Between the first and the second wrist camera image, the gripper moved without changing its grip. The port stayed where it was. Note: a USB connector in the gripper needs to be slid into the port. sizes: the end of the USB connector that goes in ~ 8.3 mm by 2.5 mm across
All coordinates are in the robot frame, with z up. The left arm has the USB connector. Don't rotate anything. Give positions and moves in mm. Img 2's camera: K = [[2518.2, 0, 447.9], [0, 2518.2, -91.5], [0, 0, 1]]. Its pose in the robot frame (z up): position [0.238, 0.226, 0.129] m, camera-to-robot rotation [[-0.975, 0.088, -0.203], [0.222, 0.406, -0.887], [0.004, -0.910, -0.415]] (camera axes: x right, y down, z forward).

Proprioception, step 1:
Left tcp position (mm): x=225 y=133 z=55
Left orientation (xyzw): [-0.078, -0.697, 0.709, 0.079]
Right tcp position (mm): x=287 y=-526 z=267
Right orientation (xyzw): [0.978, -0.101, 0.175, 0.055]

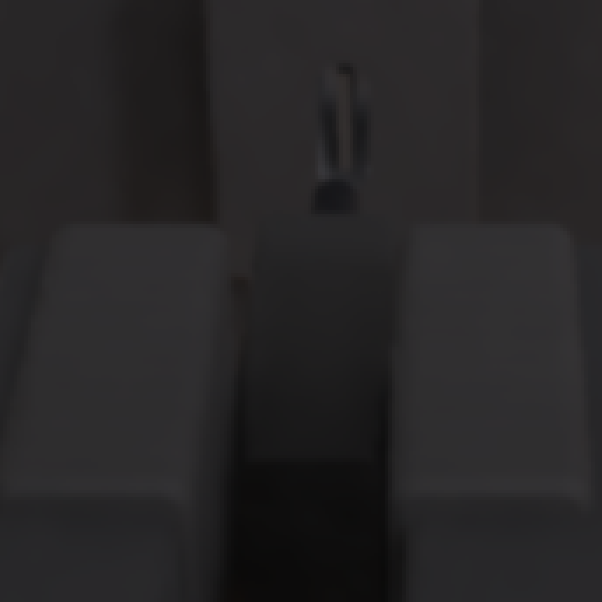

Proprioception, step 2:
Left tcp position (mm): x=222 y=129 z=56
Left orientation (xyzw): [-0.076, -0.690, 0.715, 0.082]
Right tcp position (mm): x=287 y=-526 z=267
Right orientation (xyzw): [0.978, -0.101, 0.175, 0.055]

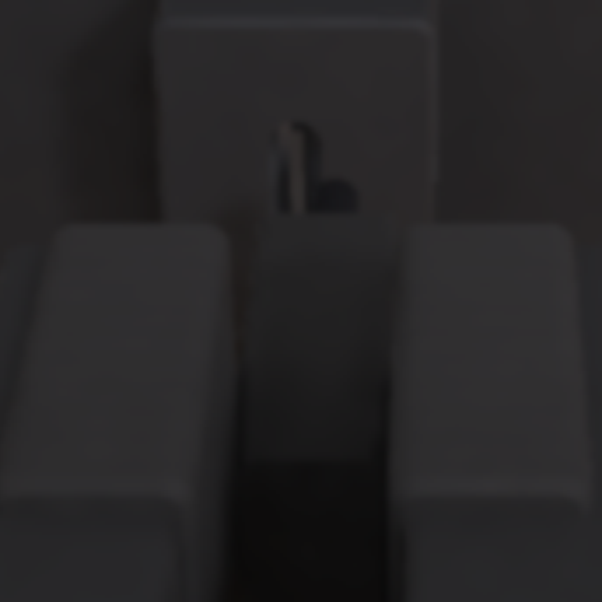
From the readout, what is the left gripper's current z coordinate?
56
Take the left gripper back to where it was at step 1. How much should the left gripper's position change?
x=3 y=4 z=-1
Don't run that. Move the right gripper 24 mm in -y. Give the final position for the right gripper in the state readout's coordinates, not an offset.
x=287 y=-550 z=267
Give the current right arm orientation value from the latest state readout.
[0.978, -0.101, 0.175, 0.055]
